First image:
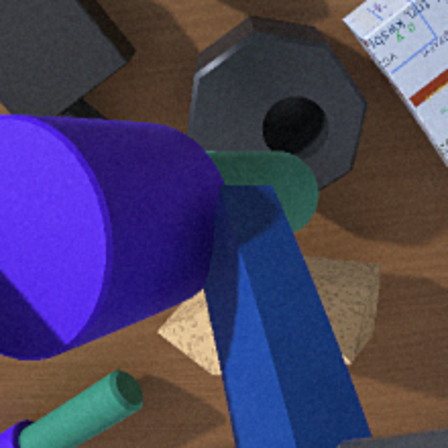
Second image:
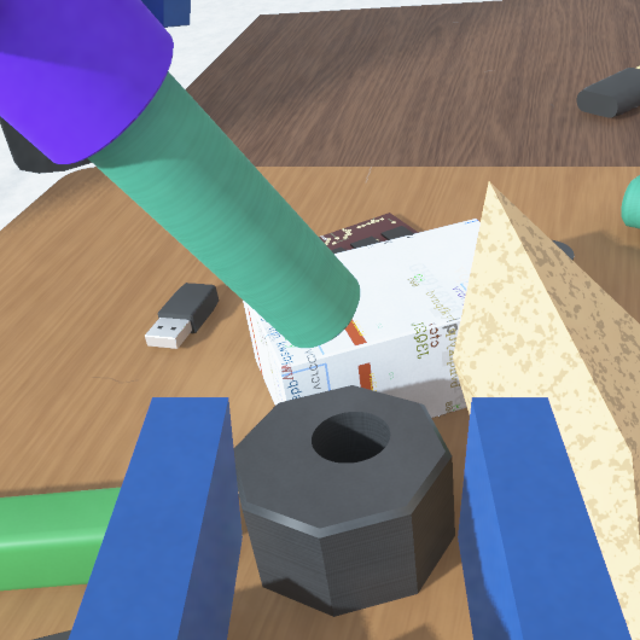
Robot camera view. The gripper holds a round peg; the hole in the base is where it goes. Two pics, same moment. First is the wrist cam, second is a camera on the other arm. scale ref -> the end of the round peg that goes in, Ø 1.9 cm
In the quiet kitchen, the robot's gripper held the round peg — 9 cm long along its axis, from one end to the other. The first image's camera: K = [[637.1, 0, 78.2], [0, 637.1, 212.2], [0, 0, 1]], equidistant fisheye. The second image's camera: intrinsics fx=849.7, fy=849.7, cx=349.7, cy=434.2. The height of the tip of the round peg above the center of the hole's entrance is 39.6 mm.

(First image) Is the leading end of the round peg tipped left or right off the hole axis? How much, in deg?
Right, 17 degrees
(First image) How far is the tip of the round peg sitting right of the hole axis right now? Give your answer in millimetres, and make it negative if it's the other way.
-7
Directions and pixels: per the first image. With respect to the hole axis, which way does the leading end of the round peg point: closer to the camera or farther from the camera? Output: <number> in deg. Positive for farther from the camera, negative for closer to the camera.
26
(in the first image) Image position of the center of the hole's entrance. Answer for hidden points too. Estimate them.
(295, 129)
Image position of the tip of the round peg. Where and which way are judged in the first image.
(280, 193)
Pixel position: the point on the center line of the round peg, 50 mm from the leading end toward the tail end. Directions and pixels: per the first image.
(180, 210)
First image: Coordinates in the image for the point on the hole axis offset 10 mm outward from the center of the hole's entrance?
(299, 141)
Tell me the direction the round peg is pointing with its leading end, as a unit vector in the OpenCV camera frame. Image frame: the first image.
[0.60, -0.08, 0.80]
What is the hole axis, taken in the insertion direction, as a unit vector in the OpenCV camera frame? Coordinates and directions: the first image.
[0.22, -0.45, 0.87]
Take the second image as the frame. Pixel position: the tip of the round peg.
(326, 314)
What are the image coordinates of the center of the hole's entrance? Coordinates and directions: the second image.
(350, 436)
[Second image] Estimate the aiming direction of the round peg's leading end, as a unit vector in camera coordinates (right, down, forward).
[0.54, 0.46, 0.71]
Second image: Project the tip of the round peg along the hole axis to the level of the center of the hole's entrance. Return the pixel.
(346, 456)
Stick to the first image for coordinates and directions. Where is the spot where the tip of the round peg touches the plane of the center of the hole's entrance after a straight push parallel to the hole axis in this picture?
(270, 135)
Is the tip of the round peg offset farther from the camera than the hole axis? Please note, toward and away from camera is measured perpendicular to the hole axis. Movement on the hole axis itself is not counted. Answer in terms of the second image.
No
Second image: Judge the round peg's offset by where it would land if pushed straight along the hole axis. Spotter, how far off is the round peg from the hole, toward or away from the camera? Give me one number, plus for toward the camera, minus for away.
+7 mm
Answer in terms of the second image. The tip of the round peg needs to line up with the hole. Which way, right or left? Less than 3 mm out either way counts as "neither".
neither
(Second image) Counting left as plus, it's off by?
2 mm
